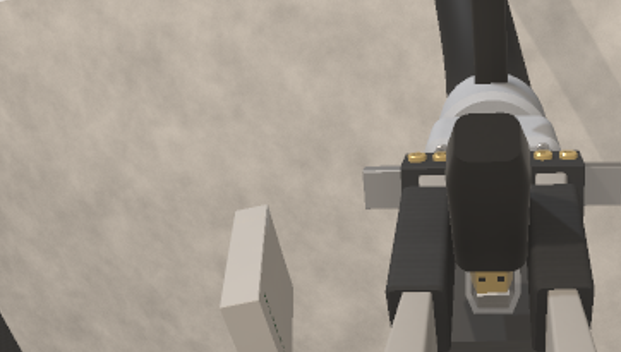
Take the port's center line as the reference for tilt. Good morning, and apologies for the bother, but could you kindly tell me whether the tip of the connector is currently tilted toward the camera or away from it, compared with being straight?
Toward
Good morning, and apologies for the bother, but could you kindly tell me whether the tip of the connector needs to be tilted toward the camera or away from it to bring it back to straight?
Away
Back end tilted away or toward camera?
away
